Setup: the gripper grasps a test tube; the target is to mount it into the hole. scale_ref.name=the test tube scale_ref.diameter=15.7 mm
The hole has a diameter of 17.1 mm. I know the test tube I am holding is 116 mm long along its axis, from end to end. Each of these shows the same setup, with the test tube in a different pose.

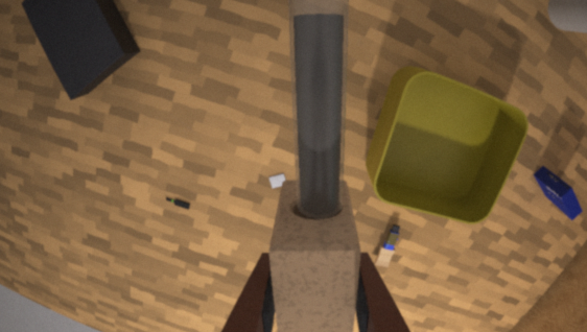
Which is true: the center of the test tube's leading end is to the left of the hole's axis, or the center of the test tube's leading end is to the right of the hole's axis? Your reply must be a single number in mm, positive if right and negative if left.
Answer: +1.2
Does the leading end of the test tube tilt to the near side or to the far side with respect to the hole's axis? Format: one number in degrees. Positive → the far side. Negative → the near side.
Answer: +9
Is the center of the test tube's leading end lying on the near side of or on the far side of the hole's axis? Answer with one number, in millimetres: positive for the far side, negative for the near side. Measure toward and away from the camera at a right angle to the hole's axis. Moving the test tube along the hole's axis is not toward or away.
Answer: -2.6
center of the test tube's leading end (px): (319, 206)

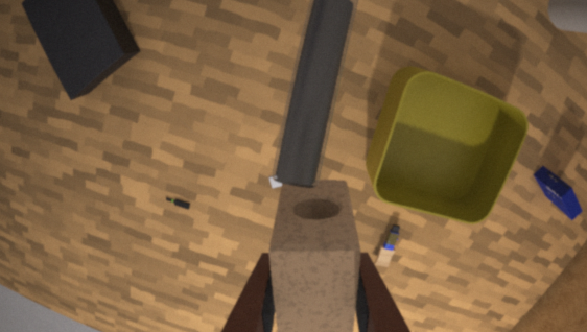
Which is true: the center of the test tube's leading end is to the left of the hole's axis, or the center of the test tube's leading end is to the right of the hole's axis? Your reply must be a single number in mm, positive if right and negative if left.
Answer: -7.5
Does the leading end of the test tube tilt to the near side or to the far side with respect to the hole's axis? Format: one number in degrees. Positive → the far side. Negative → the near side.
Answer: -16
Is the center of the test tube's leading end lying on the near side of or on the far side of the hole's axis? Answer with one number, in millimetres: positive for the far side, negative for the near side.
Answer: -5.1
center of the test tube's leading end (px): (294, 183)
